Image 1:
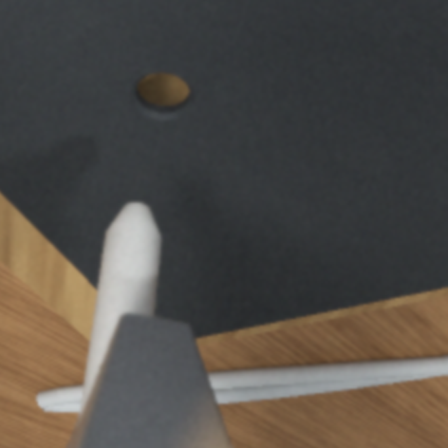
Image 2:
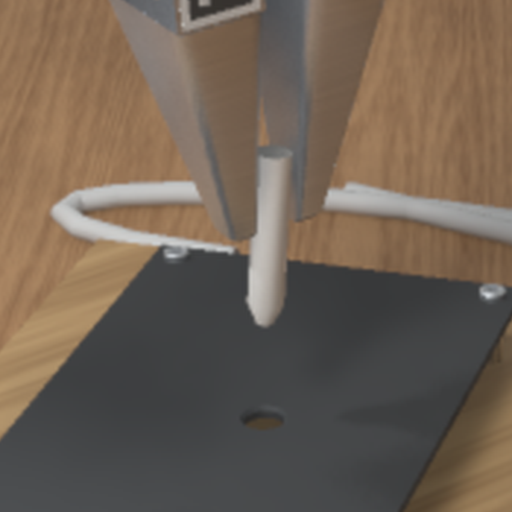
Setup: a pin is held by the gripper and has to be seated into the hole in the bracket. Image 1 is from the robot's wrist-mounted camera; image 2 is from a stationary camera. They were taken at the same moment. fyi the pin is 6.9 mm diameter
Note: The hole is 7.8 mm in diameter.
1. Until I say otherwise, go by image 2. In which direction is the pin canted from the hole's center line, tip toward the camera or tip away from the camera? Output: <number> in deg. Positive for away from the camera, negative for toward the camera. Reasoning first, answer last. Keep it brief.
If it were straight, the pin would be seen about 62° from end-on
It's seen about 65° from end-on
Its back end leans 65 - 62 = 3° away from the camera, so its tip points toward the camera
Answer: -3
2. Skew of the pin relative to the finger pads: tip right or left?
left
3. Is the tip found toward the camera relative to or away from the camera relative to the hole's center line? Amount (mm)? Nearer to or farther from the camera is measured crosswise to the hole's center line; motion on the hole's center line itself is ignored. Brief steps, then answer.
Image 2: tip at (264, 321), hole at (264, 417)
Image 1: tip at (137, 210), hole at (162, 97)
Let g be the gap along the axis, d the offset away from image 2's camera, and s the offset to the right in image 2
s ≈ 0.9 mm
In image 2 it looks 18.0 mm out along the axis: 0.87 g + 0.5 d = 18.0
In image 1 it looks -2.0 mm across the axis (right is positive): 0.77 d - 0.64 s = -2.0
Solving: g = 21.8 mm, d = -1.8 mm
Answer: toward, 1.8 mm
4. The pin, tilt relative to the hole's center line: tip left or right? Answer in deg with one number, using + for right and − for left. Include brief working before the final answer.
Tip at (264, 321)
30 mm back along its center line: (272, 173)
If it were straight, that would be at (259, 176)
The difference has a component of 14.0 px right
At about 5.46 px/mm, that's 14.0 / 5.46 = 2.6 mm
Its back end leans asin(2.6 / 30) = 5° that way, so its tip points left
Answer: -5
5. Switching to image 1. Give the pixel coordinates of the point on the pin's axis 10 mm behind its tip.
(128, 279)
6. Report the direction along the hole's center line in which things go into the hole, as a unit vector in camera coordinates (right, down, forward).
[0.01, -0.78, 0.62]
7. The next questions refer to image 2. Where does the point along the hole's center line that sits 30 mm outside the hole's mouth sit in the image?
(258, 278)
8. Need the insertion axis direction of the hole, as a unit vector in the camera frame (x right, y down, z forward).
[0.04, 0.84, 0.54]
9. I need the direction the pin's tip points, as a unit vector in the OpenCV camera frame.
[-0.04, 0.86, 0.50]
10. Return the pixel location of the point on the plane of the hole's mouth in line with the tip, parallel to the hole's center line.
(268, 422)
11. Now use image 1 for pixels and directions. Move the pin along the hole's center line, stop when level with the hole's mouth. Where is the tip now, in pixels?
(148, 93)
